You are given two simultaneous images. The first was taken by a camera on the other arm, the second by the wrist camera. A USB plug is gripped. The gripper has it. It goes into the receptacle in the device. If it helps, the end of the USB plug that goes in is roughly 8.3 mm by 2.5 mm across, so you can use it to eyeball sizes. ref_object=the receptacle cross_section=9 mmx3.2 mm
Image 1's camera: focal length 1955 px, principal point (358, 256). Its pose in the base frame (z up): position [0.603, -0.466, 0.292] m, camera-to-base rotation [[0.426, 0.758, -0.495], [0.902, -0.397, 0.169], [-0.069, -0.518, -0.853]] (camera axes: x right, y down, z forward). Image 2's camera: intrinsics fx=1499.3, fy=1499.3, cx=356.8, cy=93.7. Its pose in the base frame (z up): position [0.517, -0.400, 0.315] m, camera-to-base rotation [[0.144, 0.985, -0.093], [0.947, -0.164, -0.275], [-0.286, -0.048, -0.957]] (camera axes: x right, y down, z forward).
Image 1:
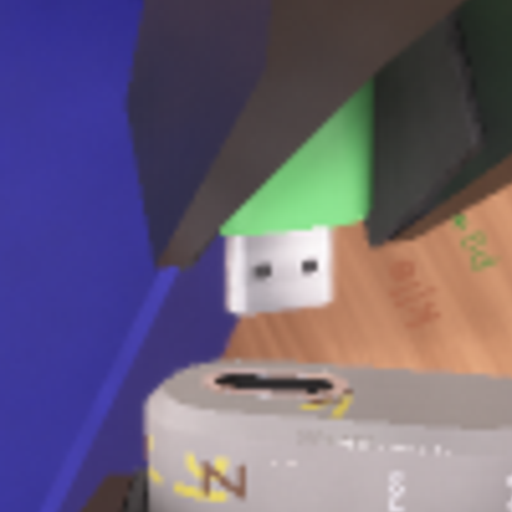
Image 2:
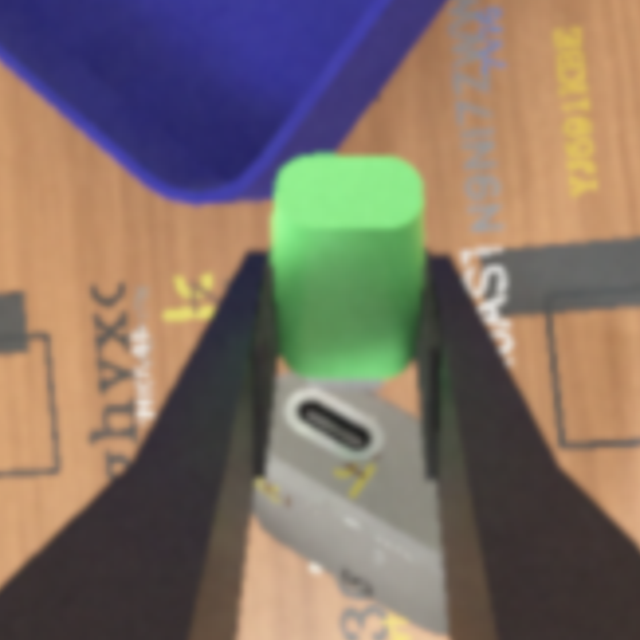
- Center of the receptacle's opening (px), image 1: (274, 383)
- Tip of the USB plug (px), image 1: (281, 306)
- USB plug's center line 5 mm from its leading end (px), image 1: (280, 242)
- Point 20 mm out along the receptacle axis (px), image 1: (270, 120)
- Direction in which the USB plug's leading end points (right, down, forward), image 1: [0.00, 0.95, 0.30]
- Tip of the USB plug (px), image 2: (346, 380)
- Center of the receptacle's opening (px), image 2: (333, 424)
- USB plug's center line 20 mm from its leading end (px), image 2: (348, 271)
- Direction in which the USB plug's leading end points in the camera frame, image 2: [-0.01, 0.65, 0.76]
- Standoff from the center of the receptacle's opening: 5 mm
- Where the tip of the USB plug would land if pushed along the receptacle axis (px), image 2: (346, 407)
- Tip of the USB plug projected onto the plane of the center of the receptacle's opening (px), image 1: (282, 372)
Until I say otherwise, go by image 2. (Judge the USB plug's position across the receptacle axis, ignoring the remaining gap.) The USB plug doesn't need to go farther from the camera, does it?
No, it doesn't.
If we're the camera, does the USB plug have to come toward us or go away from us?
toward us
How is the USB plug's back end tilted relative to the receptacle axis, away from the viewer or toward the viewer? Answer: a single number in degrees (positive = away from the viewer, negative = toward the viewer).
-1
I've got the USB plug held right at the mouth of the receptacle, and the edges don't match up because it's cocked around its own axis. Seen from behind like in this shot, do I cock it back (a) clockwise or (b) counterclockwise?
a
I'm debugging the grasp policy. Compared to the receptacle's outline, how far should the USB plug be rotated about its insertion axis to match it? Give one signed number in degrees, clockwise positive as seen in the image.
32°
